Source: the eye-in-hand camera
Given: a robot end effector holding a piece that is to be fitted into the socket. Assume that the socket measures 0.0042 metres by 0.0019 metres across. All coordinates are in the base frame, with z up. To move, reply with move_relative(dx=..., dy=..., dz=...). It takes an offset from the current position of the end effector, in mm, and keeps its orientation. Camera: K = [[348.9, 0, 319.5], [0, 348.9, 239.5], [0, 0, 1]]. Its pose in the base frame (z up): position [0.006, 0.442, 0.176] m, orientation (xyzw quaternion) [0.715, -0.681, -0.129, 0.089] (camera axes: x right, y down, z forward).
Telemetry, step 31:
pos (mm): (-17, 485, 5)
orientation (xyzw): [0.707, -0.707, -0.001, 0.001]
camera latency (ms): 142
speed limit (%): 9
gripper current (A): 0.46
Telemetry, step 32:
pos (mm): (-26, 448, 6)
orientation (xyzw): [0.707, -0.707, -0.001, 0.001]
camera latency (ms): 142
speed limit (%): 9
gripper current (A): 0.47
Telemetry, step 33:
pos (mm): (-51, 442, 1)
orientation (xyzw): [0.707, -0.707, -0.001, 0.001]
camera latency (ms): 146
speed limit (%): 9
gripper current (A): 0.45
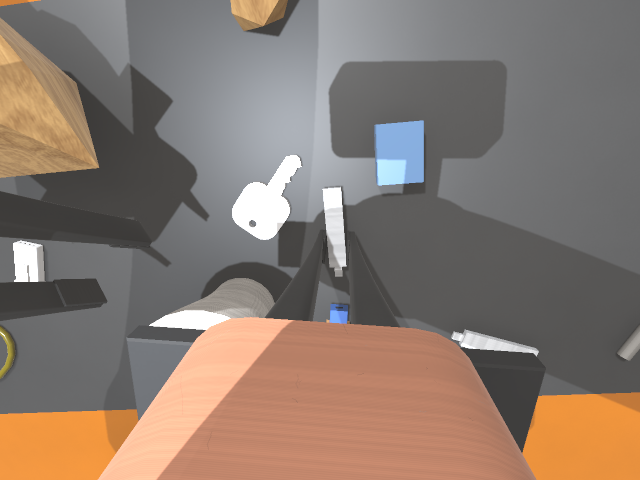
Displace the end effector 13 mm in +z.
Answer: move_relative(dx=0, dy=0, dz=13)
